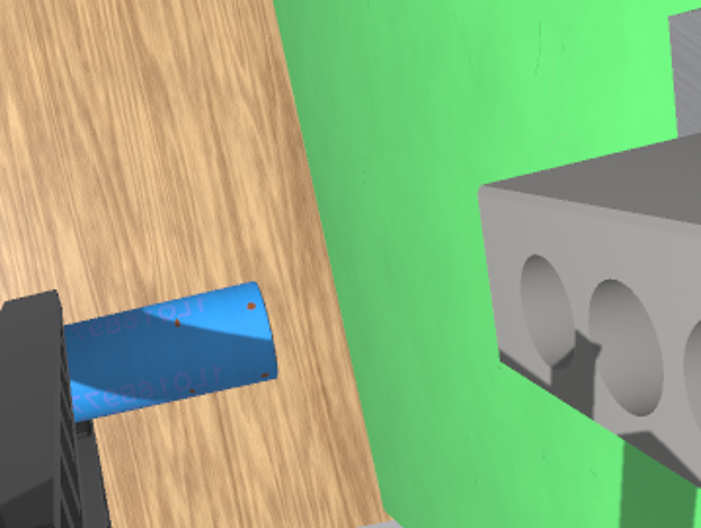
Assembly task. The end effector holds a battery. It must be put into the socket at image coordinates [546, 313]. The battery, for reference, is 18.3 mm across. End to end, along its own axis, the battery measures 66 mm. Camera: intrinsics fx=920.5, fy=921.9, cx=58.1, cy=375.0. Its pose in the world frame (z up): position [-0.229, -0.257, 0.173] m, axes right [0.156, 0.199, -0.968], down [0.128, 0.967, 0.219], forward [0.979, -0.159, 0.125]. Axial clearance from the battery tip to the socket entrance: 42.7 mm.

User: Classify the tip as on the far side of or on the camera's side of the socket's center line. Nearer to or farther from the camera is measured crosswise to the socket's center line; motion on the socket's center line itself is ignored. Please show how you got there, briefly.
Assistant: Tip at (266, 329), socket at (546, 313)
Gap along the axis ≈ 42.7 mm
Pushed straight in, it lands at (507, 274)
Its miss has a component of 28.9 px away from the camera
Scale that way ≈ 2.27 px/mm
Offset = 28.9 / 2.27 = 12.7 mm
=> far side

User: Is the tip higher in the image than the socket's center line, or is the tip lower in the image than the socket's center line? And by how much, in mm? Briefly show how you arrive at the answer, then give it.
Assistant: Tip at (266, 329), socket at (546, 313)
Gap along the axis ≈ 42.7 mm
Pushed straight in, it lands at (507, 274)
Its miss has a component of 45.6 px up in the image
Scale that way ≈ 5.91 px/mm
Offset = 45.6 / 5.91 = 7.7 mm
=> higher, 7.7 mm

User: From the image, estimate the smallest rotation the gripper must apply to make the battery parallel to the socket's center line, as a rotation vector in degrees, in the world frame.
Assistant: [0, 0, 0]

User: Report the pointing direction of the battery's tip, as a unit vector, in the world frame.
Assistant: [0.00, 0.00, -1.00]

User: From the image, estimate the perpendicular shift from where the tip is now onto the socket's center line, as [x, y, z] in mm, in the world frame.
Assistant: [-11.6, 9.4, 0.0]

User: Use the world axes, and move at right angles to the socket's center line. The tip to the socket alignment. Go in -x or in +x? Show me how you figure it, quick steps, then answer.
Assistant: Move down in the image ≈ 7.7 mm, along [0.14, 0.99, 0.00]
Move away from the camera ≈ -12.7 mm, along [0.99, -0.14, 0.00]
x: 7.7 × 0.14 + -12.7 × 0.99 = -11.5 mm
=> -x

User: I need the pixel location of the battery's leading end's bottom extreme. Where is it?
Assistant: (277, 378)

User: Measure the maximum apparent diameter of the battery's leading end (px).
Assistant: 100 px

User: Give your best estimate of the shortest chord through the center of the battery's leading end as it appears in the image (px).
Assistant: 11 px

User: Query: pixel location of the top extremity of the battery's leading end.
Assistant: (255, 280)

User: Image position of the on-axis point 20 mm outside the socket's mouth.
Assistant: (421, 340)

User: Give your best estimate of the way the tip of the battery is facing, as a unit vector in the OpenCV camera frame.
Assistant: [0.97, -0.22, -0.13]

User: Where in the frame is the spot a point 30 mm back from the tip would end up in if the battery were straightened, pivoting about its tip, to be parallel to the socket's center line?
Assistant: (106, 365)

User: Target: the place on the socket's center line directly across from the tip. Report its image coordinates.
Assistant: (284, 370)
